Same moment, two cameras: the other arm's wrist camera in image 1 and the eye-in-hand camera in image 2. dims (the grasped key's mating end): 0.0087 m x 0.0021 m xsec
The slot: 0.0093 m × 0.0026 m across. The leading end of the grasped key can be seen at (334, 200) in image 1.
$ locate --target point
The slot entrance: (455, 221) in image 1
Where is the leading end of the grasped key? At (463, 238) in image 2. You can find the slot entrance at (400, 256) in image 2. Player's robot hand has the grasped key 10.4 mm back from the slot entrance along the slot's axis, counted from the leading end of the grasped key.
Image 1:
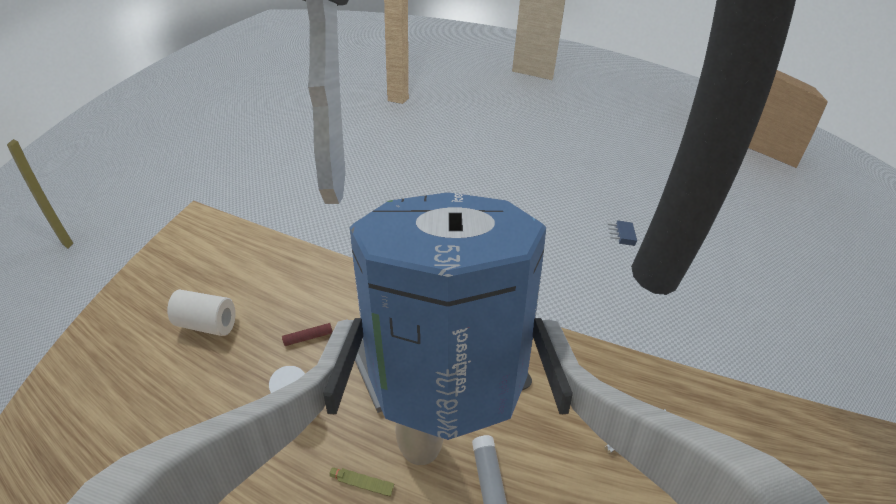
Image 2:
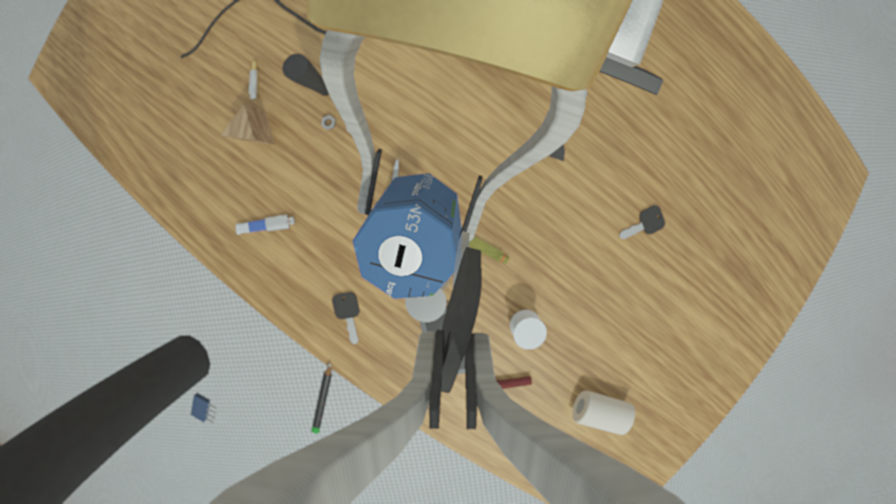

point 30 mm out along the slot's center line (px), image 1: (456, 57)
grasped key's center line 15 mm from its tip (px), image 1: (325, 97)
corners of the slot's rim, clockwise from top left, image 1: (448, 212), (461, 212), (463, 231), (448, 231)
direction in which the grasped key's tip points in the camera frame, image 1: [0.00, 0.89, 0.45]
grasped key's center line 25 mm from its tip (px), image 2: (460, 280)
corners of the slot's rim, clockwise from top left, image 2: (399, 243), (406, 245), (401, 268), (393, 266)
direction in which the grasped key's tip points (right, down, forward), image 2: [0.06, -0.44, 0.90]
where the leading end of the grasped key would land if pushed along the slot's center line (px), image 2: (464, 225)
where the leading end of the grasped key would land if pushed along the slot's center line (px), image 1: (341, 264)

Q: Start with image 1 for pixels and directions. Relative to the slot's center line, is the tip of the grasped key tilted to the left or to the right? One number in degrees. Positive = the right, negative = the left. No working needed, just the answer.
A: 0

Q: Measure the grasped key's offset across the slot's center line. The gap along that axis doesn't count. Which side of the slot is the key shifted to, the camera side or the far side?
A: The camera side, 14.8 mm.

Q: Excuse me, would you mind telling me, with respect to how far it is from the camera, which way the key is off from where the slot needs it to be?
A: Too near the camera

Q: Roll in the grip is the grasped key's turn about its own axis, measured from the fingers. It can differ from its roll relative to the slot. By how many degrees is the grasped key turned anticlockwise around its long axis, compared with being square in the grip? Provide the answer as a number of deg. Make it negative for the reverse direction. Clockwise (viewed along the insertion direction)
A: -14

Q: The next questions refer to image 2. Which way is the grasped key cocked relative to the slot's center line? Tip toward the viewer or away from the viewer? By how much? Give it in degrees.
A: 0 deg
